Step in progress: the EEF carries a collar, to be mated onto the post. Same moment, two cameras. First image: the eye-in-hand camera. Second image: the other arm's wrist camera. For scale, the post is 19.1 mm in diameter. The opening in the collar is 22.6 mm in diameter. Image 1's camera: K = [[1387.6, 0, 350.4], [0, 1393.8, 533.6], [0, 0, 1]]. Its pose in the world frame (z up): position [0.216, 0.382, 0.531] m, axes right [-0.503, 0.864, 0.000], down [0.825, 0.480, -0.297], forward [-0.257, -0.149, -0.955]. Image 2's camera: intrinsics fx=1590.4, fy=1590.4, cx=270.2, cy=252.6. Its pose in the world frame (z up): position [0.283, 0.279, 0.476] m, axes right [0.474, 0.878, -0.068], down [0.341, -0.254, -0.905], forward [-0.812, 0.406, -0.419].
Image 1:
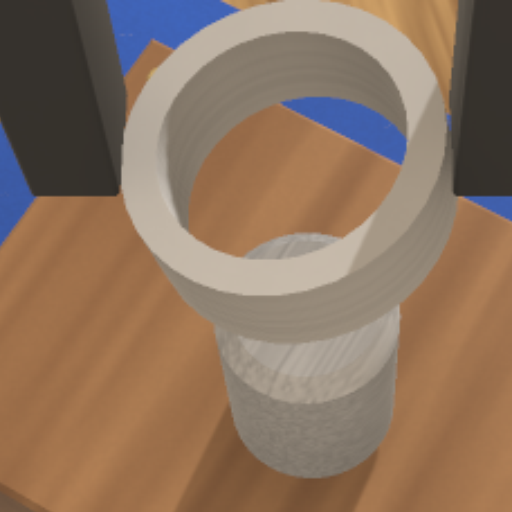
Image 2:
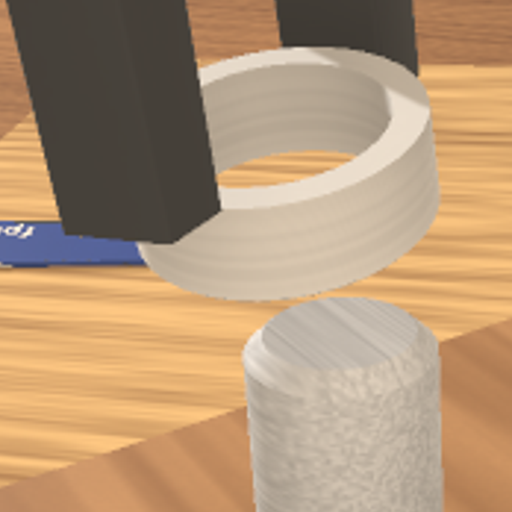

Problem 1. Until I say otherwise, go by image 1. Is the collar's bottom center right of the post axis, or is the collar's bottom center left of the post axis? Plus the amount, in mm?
right, 0.4 mm
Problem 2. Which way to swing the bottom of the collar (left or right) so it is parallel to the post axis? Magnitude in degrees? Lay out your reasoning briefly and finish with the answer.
Bottom at x=303, y=201
10 mm back along its center line: x=279, y=142
If it were straight, that would be at x=300, y=141
The difference has a component of 20.5 px left
At about 11.48 px/mm, that's 20.5 / 11.48 = 1.8 mm
Its tail end leans asin(1.8 / 10) = 10° that way, so its bottom points right
Answer: left, 10 deg
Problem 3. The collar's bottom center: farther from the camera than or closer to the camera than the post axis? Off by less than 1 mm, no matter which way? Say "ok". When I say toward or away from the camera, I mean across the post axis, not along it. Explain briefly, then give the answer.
Image 1: bottom at x=303, y=201, post at x=306, y=307
Image 2: bottom at x=287, y=212, post at x=339, y=331
Let g be the gap along the axis, d the offset away from image 1's camera, and s the offset to the right in image 1
s ≈ 0.4 mm
In image 1 it looks 9.8 mm out along the axis: 0.45 g + 0.89 d = 9.8
In image 2 it looks 11.6 mm out along the axis: 0.88 g + 0.21 d + 0.42 s = 11.6
Solving: g = 11.8 mm, d = 5.1 mm
Answer: farther
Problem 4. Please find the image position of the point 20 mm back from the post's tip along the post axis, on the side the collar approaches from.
x=299, y=203
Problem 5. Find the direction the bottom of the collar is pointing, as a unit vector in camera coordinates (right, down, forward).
[0.18, 0.29, 0.94]
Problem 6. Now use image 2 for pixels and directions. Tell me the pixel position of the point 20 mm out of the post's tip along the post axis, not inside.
x=328, y=138
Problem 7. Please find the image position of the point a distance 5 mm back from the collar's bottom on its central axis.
x=279, y=167
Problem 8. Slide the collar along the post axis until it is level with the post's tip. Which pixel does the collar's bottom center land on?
x=294, y=321
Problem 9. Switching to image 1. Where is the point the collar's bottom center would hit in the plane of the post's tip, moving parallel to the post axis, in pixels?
x=307, y=262
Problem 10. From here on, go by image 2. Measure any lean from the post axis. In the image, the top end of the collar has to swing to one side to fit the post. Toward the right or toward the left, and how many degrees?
Toward the right, 5°
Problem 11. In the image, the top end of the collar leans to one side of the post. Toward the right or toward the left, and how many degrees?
Toward the left, 5°
